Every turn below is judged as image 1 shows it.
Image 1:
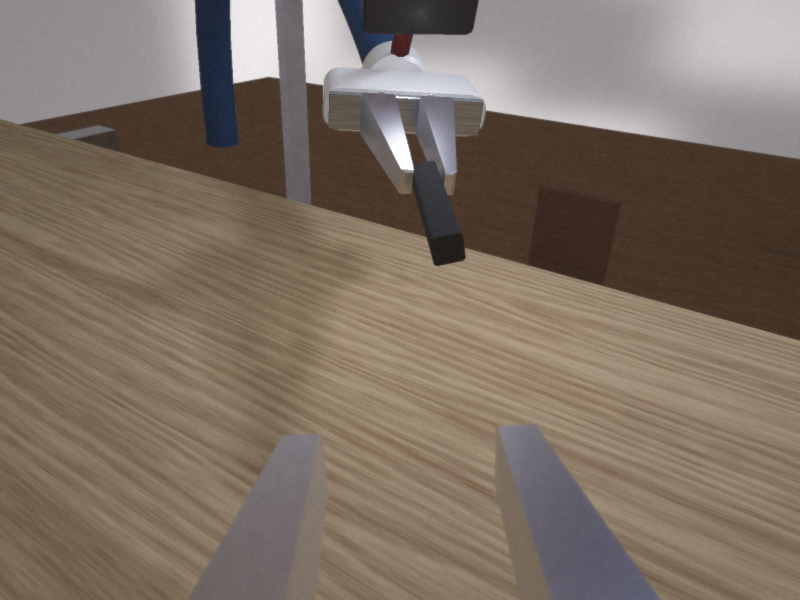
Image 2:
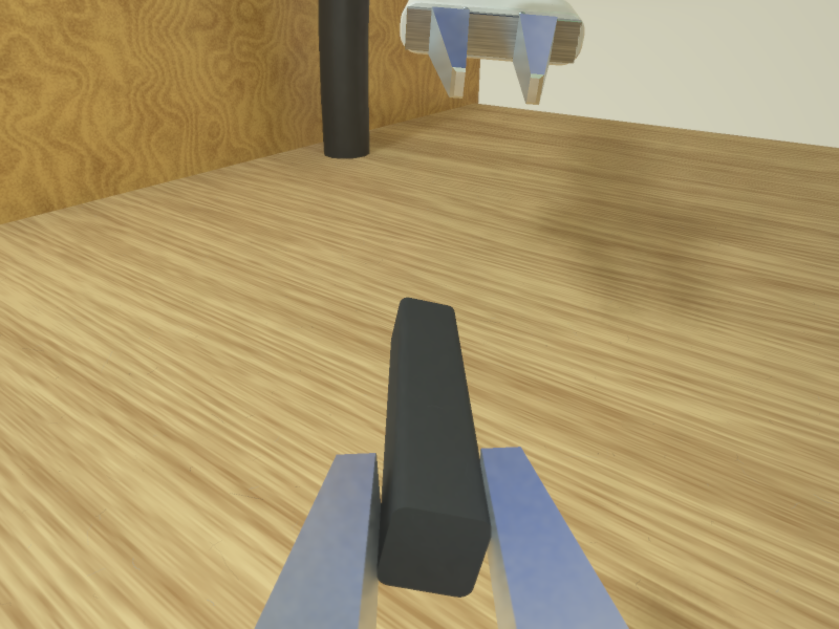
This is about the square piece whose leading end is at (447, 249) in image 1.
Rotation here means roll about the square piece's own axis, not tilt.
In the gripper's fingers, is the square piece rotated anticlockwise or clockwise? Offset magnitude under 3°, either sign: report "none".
Anticlockwise
